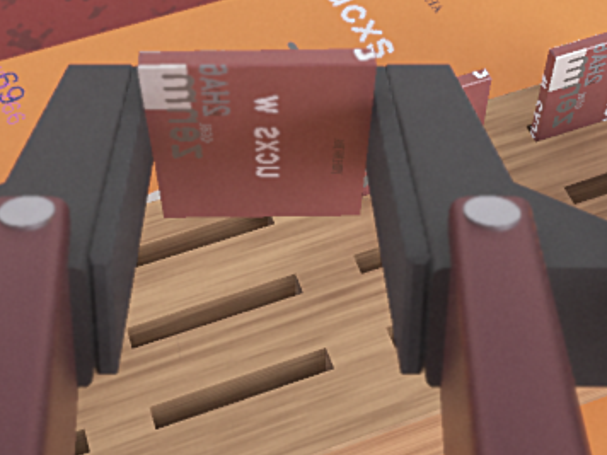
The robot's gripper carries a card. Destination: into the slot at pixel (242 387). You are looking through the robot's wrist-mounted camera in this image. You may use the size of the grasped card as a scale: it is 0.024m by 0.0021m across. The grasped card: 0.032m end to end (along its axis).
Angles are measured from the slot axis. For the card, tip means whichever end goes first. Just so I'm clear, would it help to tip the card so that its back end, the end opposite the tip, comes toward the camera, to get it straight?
No
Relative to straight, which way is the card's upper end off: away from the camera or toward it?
Its upper end is off toward the camera.
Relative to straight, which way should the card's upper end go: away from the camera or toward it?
Its upper end should go away from the camera.
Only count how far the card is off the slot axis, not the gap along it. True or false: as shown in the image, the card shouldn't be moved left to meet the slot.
False
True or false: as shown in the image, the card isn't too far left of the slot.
True
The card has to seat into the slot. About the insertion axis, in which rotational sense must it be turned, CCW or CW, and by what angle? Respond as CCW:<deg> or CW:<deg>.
CCW:19
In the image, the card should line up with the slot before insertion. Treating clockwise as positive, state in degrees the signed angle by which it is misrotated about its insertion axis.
+19°
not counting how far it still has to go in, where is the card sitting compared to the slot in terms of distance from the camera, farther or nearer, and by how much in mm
farther, 10.0 mm
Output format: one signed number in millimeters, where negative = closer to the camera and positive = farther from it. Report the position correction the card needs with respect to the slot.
-10.0
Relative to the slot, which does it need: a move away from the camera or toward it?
toward
